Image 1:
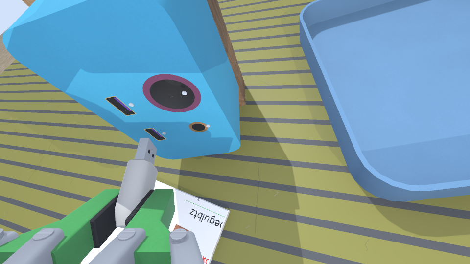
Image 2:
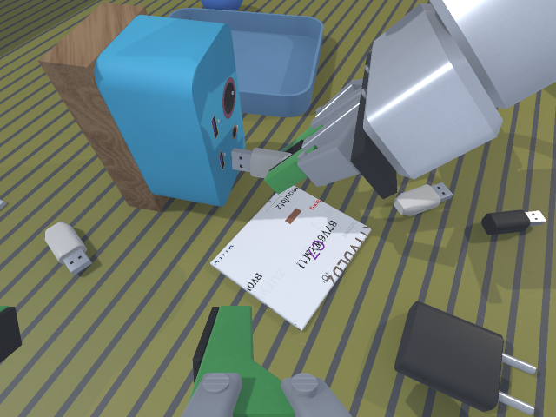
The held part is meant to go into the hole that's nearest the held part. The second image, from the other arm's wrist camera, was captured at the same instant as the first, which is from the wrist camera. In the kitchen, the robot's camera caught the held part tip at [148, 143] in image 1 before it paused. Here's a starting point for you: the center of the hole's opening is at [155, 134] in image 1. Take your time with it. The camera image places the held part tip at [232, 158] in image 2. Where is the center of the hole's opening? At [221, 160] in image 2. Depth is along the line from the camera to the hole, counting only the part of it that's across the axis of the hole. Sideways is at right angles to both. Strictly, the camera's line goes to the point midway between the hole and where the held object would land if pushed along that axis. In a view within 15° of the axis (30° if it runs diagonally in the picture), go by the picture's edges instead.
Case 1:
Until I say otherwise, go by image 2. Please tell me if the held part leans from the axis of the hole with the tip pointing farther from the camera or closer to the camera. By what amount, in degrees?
0°

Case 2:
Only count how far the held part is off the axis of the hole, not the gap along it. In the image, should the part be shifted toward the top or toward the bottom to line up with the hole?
Toward the bottom

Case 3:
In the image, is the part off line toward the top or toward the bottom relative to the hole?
Toward the top

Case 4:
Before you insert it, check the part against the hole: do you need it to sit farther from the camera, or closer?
Farther

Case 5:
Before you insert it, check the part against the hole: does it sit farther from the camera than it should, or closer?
Closer

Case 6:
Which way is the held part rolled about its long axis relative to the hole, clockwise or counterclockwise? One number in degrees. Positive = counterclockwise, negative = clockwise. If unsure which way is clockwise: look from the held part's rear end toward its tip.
-16

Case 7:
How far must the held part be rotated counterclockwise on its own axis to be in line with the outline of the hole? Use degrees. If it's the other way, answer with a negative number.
16

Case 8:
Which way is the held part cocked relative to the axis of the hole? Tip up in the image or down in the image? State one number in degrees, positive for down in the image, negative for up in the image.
0
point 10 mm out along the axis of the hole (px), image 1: [151, 151]
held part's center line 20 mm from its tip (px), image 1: [139, 182]
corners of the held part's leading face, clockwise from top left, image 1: [139, 137], [149, 137], [157, 148], [148, 148]
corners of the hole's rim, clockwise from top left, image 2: [221, 150], [224, 164], [222, 170], [218, 156]
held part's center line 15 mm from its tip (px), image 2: [257, 162]
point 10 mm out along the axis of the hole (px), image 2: [238, 163]
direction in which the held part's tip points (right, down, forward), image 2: [-0.97, -0.18, 0.14]
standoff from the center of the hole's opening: 7 mm
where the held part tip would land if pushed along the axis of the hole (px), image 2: [221, 156]
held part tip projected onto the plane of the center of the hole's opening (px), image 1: [151, 131]

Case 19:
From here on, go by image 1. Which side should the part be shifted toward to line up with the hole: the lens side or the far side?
the far side

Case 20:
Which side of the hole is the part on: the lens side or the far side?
the lens side
